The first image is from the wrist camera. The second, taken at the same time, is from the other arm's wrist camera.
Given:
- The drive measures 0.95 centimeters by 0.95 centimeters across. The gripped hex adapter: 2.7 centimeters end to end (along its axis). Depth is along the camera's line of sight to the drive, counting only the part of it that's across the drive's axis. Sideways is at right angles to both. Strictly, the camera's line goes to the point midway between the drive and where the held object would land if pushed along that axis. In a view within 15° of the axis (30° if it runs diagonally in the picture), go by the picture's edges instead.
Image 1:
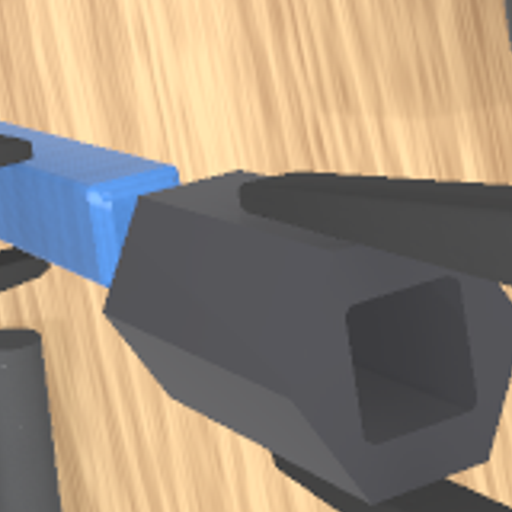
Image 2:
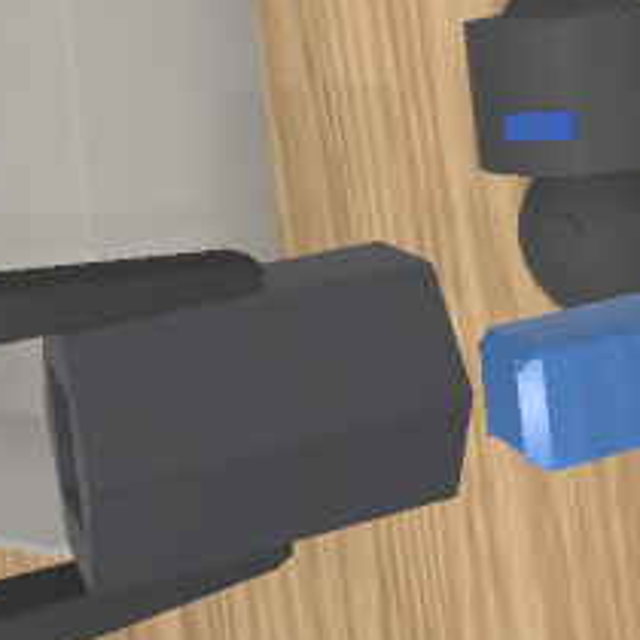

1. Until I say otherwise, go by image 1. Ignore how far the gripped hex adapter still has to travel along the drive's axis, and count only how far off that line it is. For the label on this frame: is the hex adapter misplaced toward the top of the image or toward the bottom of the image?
Bottom
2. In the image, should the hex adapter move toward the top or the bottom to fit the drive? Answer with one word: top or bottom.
top
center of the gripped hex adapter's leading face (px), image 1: (203, 281)
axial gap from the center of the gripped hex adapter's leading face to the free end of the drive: 5.9 mm
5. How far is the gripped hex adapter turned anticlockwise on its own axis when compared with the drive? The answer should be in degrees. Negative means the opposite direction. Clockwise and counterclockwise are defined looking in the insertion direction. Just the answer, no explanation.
0
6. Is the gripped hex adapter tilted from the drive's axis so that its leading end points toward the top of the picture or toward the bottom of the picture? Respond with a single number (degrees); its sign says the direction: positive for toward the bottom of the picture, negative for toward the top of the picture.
1
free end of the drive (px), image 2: (501, 401)
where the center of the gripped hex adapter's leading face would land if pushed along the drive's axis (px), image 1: (169, 268)
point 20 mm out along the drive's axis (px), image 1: (274, 272)
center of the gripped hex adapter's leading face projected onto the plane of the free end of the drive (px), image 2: (487, 346)
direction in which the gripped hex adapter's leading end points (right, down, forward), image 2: [0.92, -0.11, 0.37]
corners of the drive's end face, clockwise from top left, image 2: (474, 341), (519, 363), (530, 465), (485, 436)
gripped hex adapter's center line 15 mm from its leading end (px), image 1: (306, 319)
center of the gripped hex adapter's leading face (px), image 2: (419, 362)
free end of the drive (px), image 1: (148, 228)
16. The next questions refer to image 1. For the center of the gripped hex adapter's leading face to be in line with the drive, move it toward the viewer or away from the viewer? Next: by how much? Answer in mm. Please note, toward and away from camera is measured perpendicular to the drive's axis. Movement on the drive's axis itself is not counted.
3.3 mm toward
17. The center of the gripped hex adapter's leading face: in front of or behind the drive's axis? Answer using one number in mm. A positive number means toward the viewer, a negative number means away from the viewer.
-3.3
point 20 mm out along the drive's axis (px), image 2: (258, 462)
